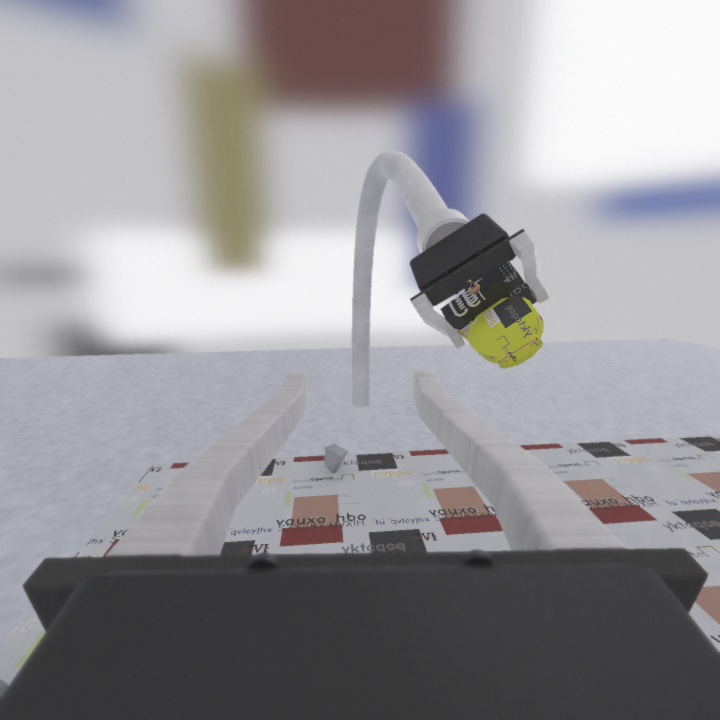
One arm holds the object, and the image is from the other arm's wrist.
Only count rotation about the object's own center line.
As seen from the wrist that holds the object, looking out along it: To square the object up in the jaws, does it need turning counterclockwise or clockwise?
Counterclockwise
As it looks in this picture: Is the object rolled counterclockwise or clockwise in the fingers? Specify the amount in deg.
Counterclockwise, 7°
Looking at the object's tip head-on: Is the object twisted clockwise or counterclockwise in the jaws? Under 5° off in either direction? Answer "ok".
Counterclockwise
